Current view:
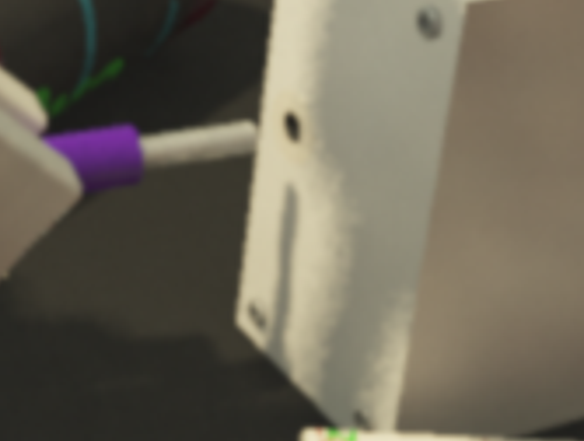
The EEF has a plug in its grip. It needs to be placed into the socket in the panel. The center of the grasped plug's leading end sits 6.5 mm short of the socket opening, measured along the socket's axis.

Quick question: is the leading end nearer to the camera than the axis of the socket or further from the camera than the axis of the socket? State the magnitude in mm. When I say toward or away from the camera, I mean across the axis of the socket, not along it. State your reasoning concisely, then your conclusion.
Leading end at [254, 136], socket at [292, 127]
Gap along the axis ≈ 6.5 mm
Pushed straight in, it lands at [295, 127]
Its miss has a component of 2.2 px nearer to the camera
Scale that way ≈ 3.76 px/mm
Offset = 2.2 / 3.76 = 0.6 mm
=> nearer, 0.6 mm
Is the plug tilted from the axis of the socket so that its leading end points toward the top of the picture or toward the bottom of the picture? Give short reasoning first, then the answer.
Leading end at [254, 136]
20 mm back along its center line: [118, 157]
If it were straight, that would be at [123, 164]
The difference has a component of 8.4 px toward the top of the picture
At about 7.63 px/mm, that's 8.4 / 7.63 = 1.1 mm
Its tail end leans asin(1.1 / 20) = 3° that way, so its leading end points toward the bottom of the picture
=> down
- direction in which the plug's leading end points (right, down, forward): [0.92, -0.16, 0.36]
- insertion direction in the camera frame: [0.88, -0.21, 0.42]
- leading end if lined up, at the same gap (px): [251, 135]
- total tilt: 5 deg
